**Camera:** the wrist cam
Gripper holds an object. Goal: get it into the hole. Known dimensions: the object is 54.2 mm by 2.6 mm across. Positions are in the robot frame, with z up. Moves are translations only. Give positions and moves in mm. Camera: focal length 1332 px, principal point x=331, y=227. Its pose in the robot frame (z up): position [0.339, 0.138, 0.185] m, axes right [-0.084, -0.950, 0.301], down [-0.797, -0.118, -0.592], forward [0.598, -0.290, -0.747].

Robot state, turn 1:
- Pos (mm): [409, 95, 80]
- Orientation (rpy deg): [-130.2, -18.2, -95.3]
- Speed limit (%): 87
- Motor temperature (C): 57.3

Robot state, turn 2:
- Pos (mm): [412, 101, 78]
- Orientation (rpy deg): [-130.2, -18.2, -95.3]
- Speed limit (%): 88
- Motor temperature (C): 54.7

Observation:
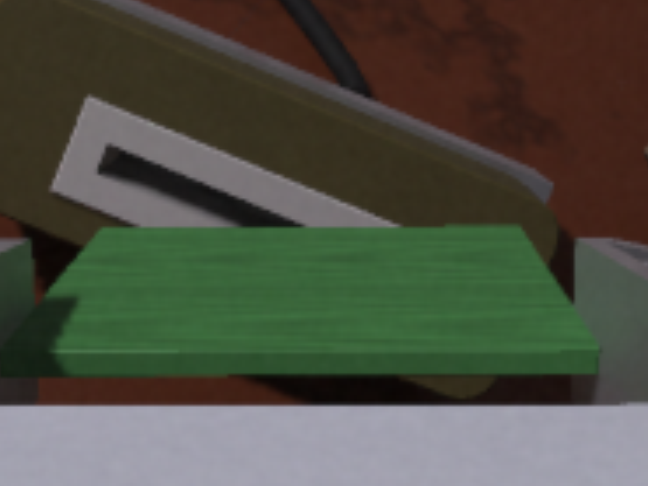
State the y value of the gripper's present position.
101

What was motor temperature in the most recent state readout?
54.7 C

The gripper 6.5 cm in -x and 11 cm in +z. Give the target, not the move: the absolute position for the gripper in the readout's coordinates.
[347, 101, 188]

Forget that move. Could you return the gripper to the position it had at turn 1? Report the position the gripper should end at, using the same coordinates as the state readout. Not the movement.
[409, 95, 80]
